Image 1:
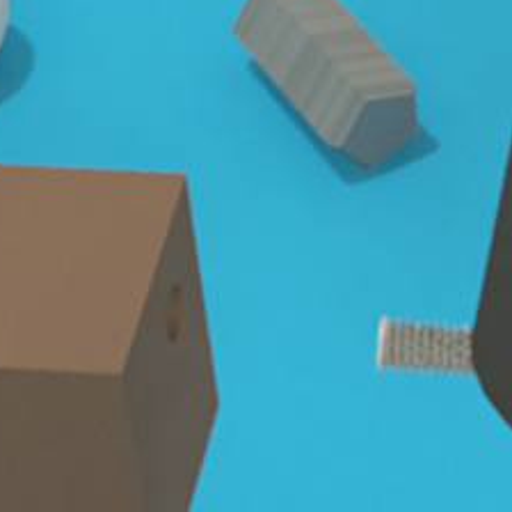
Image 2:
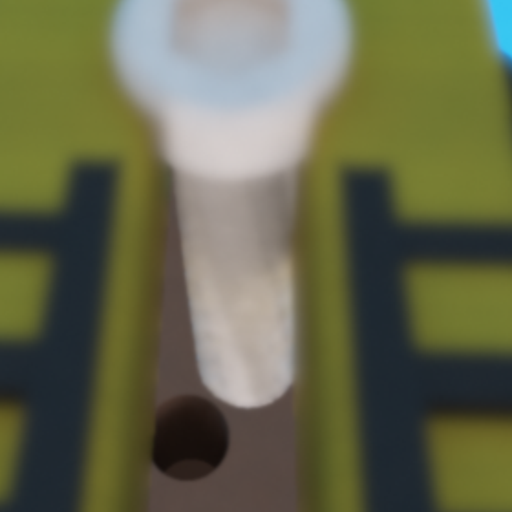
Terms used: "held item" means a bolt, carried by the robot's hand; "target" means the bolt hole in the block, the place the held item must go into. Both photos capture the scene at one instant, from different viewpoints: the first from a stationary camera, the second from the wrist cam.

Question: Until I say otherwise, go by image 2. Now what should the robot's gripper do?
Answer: Tilt the bolt's back end 2° right and 5° down in the image, pivoting on its tip. Move the bolt 4.0 mm left and 1.1 mm up in the image. Then slide it straight in.
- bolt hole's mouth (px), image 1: [174, 312]
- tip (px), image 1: [380, 343]
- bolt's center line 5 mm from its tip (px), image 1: [426, 347]
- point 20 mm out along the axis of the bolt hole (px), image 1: [354, 322]
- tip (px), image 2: [248, 360]
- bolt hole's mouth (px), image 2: [187, 437]
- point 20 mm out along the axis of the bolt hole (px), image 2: [181, 359]
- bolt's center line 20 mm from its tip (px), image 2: [239, 203]
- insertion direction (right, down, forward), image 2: [0.01, 0.51, 0.86]
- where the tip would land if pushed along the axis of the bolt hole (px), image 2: [241, 451]
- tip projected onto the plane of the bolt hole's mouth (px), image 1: [164, 331]
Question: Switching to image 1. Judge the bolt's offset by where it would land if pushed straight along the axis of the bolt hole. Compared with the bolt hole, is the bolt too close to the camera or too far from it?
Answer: Too close
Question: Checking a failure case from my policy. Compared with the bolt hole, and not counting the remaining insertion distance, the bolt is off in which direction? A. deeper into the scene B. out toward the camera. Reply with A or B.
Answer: B
